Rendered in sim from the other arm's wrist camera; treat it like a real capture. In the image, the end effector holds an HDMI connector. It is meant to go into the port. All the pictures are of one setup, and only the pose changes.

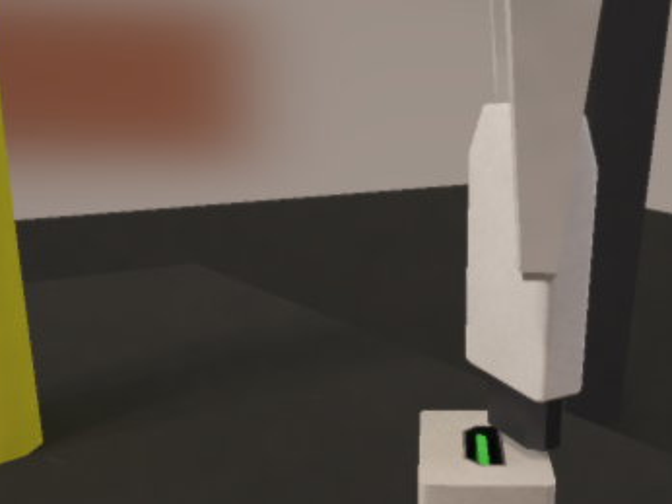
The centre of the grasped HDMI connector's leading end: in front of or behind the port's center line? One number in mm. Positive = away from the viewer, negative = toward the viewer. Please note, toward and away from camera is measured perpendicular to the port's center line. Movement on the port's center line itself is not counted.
1
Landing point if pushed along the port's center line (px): (517, 444)

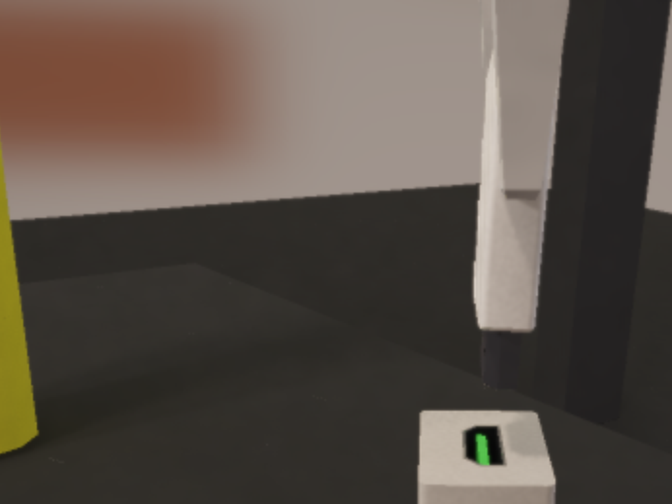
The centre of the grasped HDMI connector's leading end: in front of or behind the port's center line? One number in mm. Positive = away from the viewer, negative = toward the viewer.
0
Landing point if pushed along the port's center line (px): (494, 444)

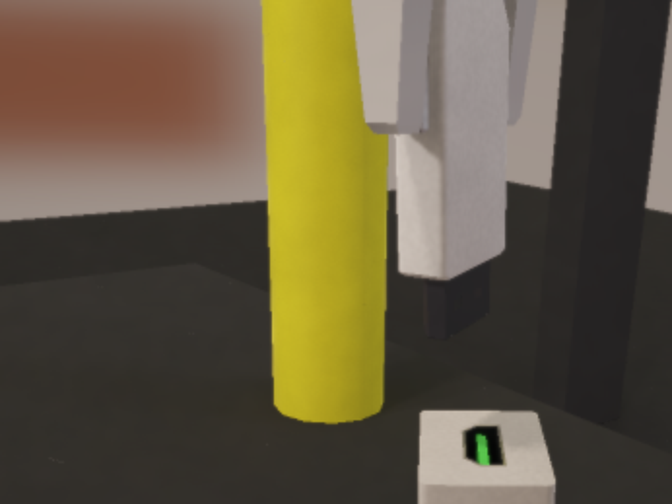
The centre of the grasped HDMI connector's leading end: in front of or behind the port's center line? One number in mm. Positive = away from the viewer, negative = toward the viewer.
4
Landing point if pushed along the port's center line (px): (451, 434)

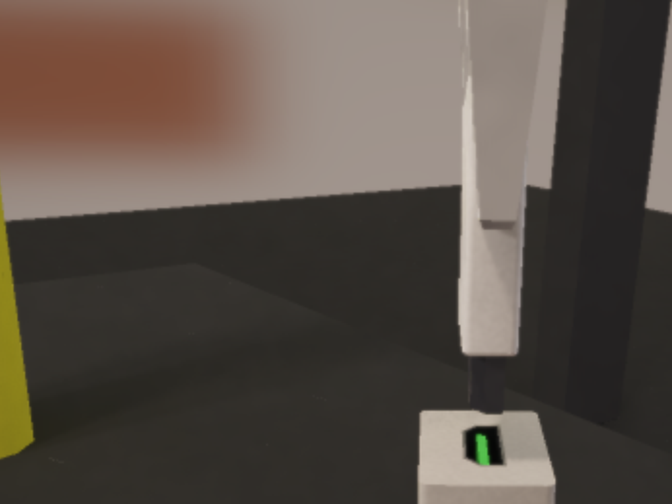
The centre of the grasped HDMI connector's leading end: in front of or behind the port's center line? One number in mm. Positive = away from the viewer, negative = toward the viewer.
0
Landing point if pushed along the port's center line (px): (482, 444)

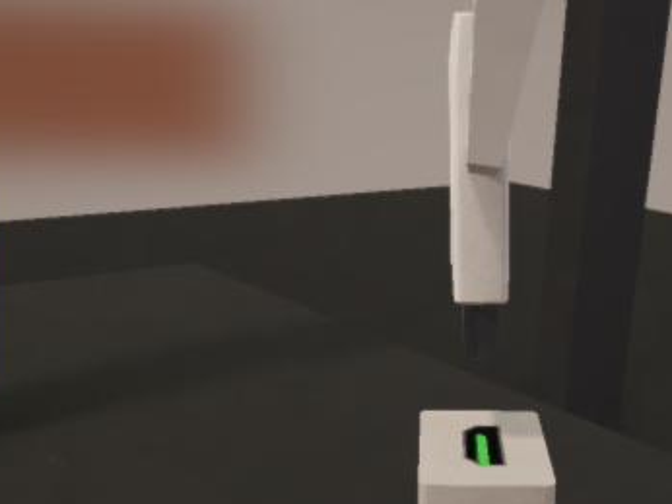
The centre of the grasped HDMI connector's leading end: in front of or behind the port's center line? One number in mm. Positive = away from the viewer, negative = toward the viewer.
7
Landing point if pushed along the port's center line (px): (476, 425)
